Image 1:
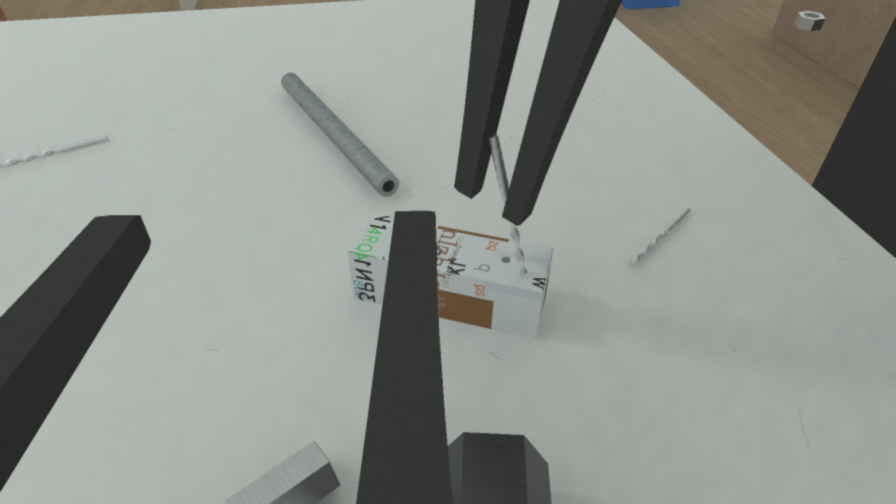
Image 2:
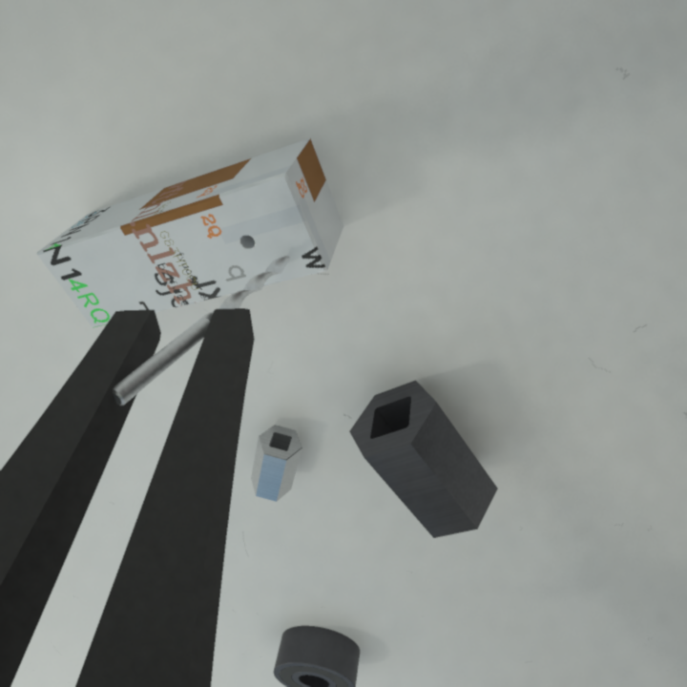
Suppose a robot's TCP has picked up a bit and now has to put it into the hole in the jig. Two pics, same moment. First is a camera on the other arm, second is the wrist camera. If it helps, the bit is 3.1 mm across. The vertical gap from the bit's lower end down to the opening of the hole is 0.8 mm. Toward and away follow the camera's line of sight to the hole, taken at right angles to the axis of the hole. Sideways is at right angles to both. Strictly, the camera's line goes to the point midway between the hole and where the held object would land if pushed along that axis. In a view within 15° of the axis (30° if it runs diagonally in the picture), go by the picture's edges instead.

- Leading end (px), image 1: [523, 273]
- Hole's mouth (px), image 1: [506, 259]
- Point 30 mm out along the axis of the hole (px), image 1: [513, 186]
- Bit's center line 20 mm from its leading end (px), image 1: [511, 220]
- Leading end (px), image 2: [285, 260]
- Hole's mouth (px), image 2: [247, 242]
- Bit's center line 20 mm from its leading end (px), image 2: [229, 305]
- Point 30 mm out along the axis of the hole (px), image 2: [194, 321]
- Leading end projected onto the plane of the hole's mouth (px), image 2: [286, 258]
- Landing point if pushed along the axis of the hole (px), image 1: [523, 275]
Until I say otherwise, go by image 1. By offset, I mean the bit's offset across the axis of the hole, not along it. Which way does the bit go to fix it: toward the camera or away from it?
Away from the camera, 6.8 mm.
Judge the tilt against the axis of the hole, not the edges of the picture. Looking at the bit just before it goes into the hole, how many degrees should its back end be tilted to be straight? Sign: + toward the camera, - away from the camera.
+8°
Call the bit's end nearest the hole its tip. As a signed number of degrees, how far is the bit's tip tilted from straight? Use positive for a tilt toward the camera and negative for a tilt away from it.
+8°
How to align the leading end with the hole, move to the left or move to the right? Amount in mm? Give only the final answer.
6.1 mm left
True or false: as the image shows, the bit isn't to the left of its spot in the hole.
True
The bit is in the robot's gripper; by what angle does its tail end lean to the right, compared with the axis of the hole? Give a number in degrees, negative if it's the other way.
-16
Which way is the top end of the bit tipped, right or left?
It's tipped left.
